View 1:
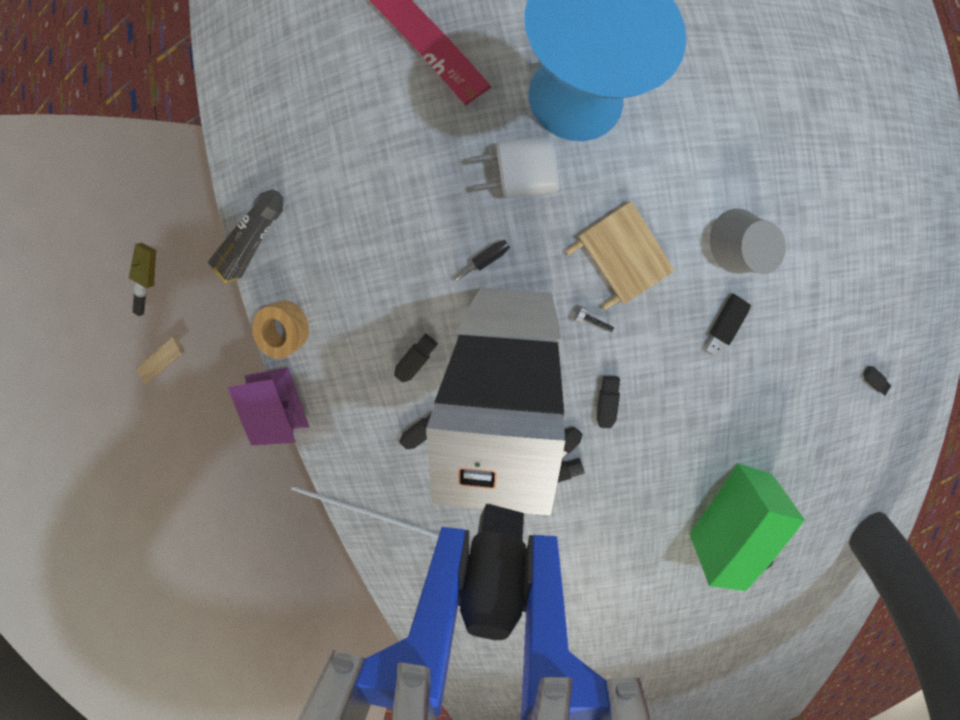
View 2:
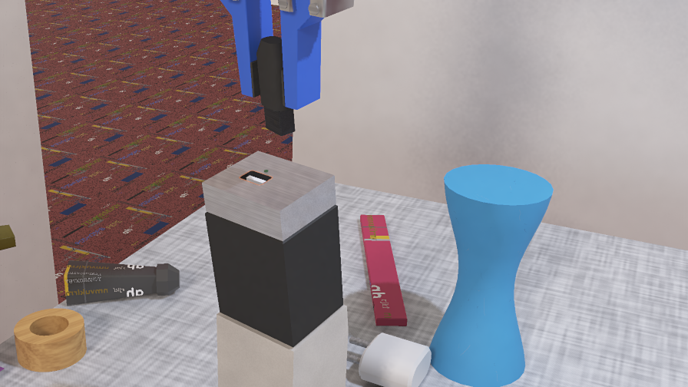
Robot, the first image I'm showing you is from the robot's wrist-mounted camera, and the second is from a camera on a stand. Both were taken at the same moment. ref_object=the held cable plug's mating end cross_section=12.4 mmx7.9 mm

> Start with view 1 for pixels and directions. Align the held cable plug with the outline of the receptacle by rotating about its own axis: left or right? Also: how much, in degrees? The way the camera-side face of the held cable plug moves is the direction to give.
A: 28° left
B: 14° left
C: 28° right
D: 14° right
B
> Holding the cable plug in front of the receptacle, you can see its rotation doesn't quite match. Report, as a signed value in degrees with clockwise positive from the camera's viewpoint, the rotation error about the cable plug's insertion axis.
+14 degrees
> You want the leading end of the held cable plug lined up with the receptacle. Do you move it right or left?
left
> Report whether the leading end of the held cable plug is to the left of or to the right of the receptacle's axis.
right
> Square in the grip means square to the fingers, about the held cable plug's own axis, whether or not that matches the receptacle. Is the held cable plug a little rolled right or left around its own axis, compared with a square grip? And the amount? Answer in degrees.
right, 14°
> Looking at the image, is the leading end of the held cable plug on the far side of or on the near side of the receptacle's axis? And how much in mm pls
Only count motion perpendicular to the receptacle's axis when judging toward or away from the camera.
near side, 8.5 mm
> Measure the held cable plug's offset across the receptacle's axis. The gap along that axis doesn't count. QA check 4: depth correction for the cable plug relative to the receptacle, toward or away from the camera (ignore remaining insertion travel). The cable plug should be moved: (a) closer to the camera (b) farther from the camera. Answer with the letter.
b
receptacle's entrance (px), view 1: [477, 478]
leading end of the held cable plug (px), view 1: [501, 515]
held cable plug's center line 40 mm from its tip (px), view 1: [488, 630]
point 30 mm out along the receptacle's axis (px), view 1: [465, 544]
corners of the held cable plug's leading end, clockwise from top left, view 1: [486, 502], [525, 512], [516, 527], [479, 517]
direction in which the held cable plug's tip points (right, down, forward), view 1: [0.11, -0.48, 0.87]
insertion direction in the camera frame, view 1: [0.11, -0.49, 0.87]
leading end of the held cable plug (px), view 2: [280, 129]
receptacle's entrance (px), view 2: [255, 177]
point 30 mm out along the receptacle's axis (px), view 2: [249, 116]
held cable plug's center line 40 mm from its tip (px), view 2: [272, 41]
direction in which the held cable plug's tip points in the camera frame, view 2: [0.04, 0.87, 0.49]
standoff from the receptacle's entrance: 23.1 mm
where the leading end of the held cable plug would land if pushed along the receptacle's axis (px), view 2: [284, 176]
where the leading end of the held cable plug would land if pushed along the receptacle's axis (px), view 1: [507, 465]
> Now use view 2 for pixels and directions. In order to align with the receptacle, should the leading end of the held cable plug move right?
no
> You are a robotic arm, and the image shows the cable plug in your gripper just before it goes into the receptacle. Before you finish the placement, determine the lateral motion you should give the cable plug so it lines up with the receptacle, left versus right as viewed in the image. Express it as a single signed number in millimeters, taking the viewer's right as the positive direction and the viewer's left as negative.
-13.0 mm
